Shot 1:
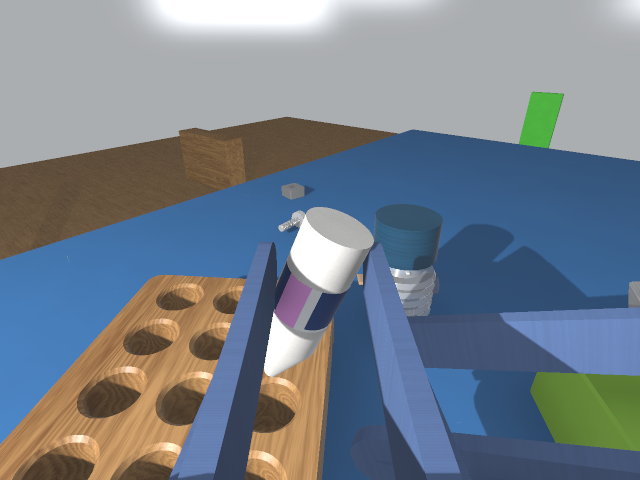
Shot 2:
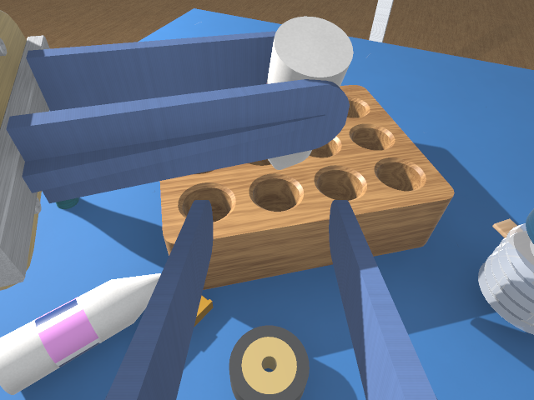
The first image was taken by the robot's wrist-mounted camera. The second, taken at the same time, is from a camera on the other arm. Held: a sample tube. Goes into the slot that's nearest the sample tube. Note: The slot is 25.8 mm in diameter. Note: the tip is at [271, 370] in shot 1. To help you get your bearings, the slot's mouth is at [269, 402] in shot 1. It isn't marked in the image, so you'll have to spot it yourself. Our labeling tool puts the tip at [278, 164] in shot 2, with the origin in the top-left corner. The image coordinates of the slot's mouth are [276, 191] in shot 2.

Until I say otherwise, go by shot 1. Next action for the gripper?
Tilt the sample tube's rear end 21° to the left and 7° further from the camera, pivoting on its tip. Move the sample tube 0.002 m to the left and 0.001 m further from the camera. Then push it straight in.
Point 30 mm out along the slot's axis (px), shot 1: [264, 354]
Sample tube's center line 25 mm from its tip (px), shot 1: [290, 330]
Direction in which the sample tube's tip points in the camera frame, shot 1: [-0.37, 0.80, 0.47]
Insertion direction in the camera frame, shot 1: [0.00, 0.89, 0.46]
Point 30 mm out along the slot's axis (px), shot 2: [279, 147]
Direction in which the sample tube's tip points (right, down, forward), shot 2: [-0.12, 0.39, 0.91]
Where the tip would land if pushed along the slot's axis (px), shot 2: [276, 194]
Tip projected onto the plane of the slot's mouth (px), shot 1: [274, 404]
